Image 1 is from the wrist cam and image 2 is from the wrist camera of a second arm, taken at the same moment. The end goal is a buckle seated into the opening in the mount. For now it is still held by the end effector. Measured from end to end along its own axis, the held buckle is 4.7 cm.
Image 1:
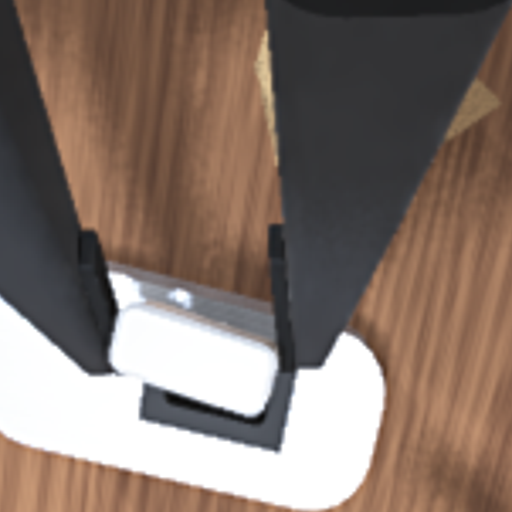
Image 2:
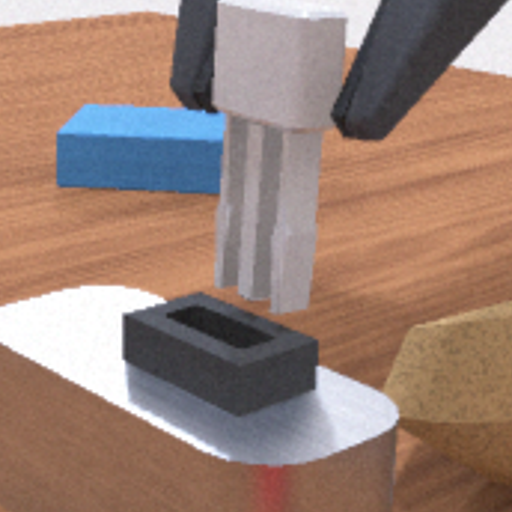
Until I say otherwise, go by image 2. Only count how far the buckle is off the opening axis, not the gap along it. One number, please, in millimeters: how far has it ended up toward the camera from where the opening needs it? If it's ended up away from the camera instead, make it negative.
-6.5 mm

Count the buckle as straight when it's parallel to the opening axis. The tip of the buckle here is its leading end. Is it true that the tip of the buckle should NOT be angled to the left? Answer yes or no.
yes

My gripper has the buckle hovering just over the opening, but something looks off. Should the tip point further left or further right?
Further right.

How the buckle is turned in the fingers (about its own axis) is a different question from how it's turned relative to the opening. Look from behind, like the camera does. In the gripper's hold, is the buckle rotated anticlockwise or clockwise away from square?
It's rotated clockwise by 20 degrees.

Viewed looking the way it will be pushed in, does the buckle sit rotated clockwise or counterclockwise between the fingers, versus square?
clockwise

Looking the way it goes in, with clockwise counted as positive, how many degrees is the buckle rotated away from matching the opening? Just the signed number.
+4

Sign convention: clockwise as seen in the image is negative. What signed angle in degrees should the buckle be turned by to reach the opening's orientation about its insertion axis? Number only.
4

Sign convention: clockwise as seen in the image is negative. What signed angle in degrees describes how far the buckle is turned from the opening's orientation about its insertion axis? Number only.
-4

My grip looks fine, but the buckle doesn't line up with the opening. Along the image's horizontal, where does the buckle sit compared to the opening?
To the right of it.

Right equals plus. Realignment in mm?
-6.5 mm

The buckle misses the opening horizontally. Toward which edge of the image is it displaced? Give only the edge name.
right

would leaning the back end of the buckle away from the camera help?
no

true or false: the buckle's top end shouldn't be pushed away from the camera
true
